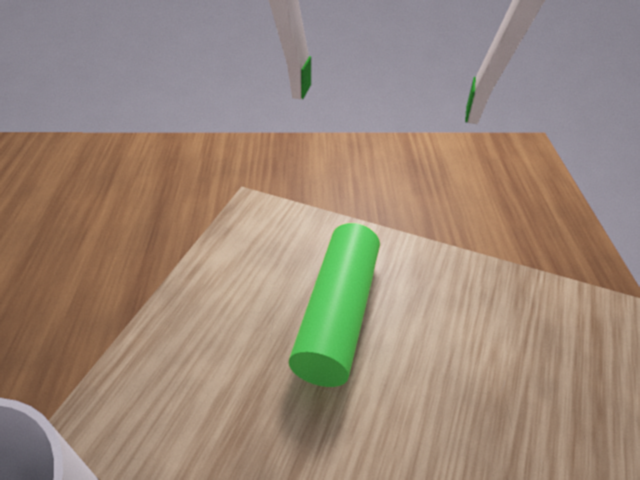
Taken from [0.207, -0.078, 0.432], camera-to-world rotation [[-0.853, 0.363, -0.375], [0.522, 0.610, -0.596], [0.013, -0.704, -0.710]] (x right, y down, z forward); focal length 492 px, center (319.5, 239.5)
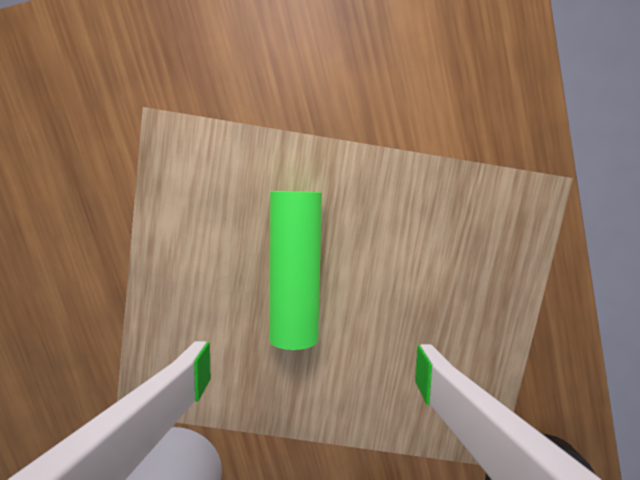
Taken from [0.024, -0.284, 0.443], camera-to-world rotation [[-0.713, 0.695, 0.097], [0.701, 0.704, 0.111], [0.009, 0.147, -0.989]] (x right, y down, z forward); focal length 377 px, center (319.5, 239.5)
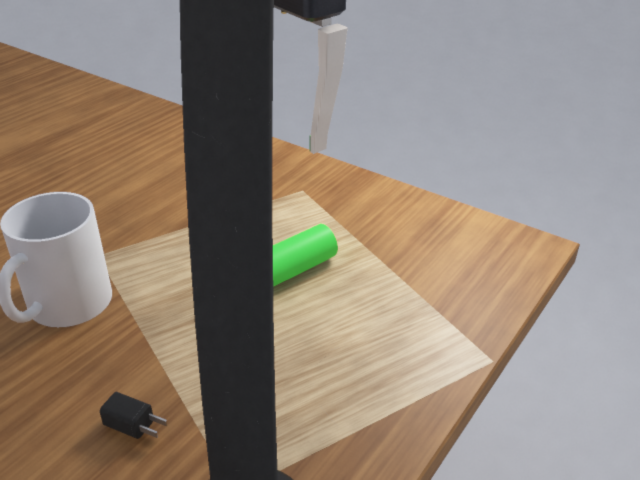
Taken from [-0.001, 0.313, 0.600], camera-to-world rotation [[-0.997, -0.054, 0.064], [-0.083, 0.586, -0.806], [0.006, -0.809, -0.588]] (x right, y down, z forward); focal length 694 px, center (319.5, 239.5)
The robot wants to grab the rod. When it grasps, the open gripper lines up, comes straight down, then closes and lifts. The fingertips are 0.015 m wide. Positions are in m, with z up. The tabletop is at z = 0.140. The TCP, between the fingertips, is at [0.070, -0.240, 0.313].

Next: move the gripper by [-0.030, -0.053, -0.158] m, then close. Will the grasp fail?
No

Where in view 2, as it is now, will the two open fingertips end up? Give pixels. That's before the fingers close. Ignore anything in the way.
[244, 190] and [344, 192]

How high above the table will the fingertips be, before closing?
0.016 m
